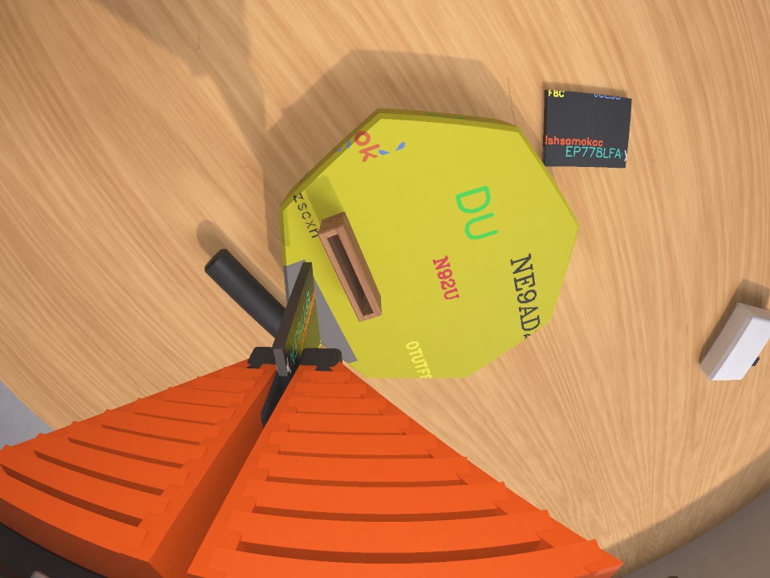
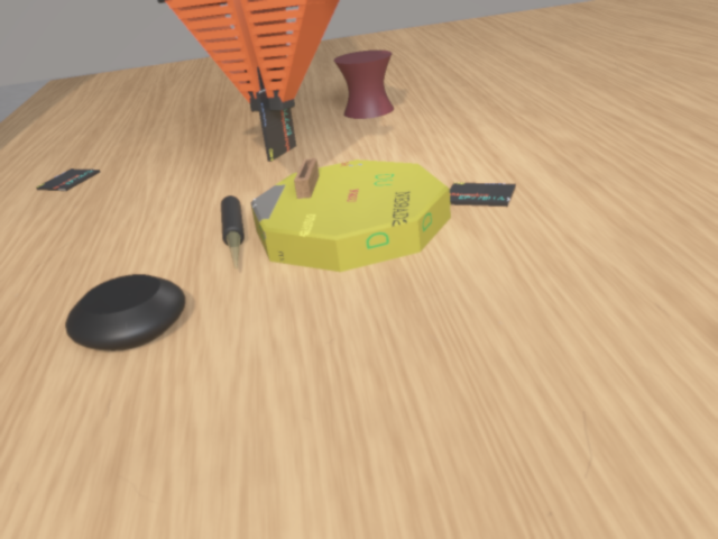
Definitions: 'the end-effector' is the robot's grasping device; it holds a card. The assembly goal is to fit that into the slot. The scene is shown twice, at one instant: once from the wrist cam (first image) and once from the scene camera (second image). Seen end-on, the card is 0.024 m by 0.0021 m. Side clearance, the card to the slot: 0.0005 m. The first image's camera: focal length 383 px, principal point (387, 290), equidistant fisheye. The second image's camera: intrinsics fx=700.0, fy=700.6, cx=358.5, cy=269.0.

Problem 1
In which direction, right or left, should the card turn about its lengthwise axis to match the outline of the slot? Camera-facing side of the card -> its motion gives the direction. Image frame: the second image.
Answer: right

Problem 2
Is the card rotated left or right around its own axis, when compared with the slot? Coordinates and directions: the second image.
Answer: left

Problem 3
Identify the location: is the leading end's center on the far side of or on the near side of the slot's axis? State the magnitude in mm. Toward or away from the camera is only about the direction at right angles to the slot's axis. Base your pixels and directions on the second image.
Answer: 2 mm to the far side

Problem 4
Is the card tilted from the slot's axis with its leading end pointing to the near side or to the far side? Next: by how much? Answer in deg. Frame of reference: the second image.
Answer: 2 degrees to the near side

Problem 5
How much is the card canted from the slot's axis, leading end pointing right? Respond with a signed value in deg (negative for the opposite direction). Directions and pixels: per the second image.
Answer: 0
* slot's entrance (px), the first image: (351, 277)
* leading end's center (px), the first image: (312, 305)
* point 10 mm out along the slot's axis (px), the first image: (349, 298)
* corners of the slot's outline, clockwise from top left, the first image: (326, 238), (338, 233), (373, 312), (363, 316)
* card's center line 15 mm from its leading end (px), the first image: (302, 343)
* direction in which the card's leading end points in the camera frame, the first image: [-0.03, -0.50, 0.87]
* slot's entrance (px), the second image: (305, 168)
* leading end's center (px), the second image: (282, 153)
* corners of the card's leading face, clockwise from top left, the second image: (267, 161), (293, 146), (296, 146), (271, 161)
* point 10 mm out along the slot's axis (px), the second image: (302, 148)
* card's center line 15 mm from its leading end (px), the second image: (277, 122)
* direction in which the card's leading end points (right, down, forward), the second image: [0.11, 0.90, 0.43]
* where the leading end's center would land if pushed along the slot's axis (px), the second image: (285, 169)
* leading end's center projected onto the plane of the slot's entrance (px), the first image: (316, 288)
